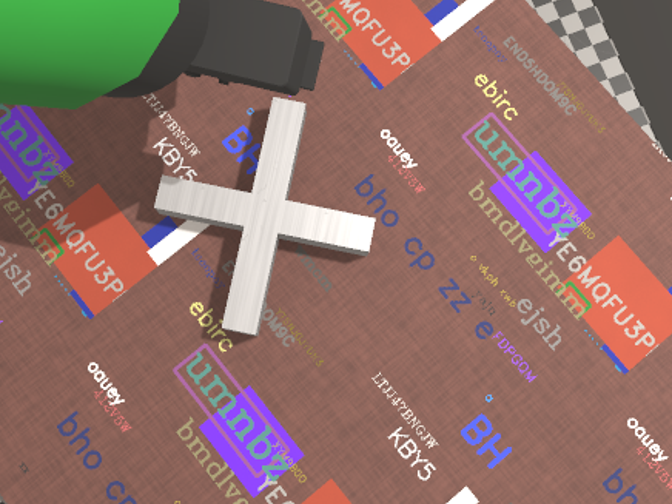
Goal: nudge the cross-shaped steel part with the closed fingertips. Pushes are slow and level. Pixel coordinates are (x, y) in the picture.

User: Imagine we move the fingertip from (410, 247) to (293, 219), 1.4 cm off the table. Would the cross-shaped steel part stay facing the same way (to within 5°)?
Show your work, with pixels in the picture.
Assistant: In the picture, it goes mostly left.
The center of mass is at (265, 216).
The push's line passes through the center of mass.
Pushing left, through the center of mass, slides it with almost no turn.
Answer: Yes.
